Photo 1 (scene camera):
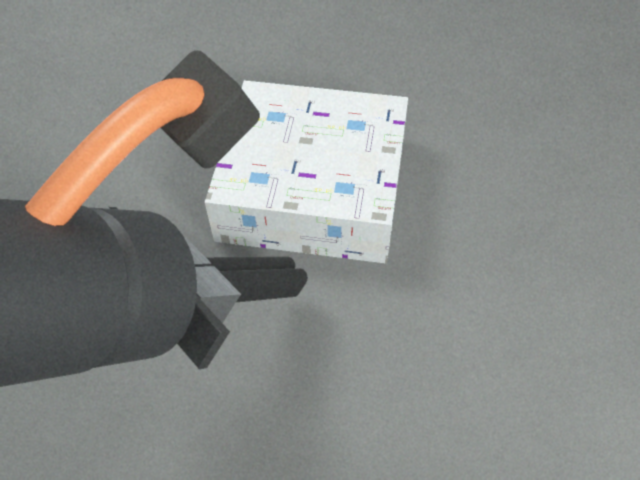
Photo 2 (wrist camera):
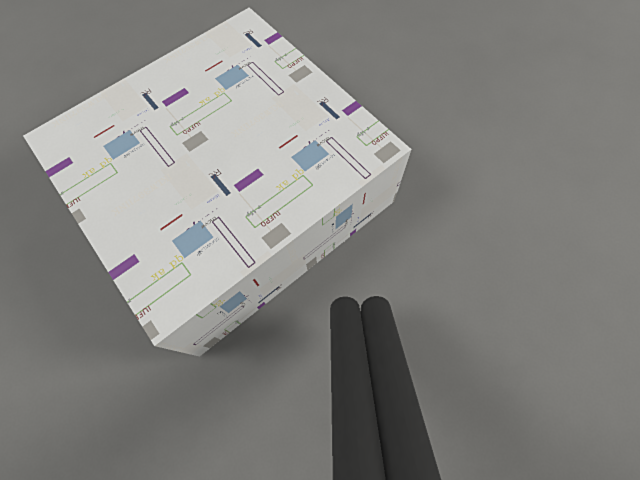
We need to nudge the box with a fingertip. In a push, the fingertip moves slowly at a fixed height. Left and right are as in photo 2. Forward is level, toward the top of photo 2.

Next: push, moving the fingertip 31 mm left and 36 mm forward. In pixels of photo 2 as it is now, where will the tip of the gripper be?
[275, 223]

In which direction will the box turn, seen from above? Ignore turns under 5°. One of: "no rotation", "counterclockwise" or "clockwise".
no rotation

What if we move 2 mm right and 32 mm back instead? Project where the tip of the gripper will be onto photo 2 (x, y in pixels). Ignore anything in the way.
[370, 418]

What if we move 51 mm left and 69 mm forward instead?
[232, 153]

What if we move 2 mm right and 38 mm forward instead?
[362, 219]

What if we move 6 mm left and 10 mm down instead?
[342, 322]

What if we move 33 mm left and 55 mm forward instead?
[273, 181]

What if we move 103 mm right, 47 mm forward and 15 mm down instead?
[595, 210]
